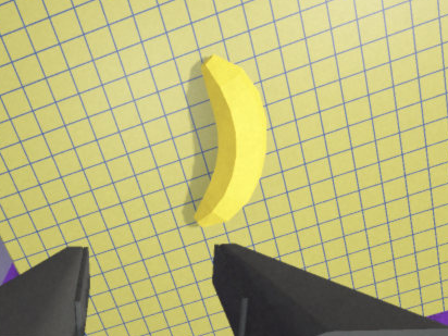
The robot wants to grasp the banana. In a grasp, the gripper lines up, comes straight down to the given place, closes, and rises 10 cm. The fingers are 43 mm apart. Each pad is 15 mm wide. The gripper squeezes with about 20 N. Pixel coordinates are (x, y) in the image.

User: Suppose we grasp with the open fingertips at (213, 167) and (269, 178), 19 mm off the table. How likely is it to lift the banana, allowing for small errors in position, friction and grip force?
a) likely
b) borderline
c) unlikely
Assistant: b
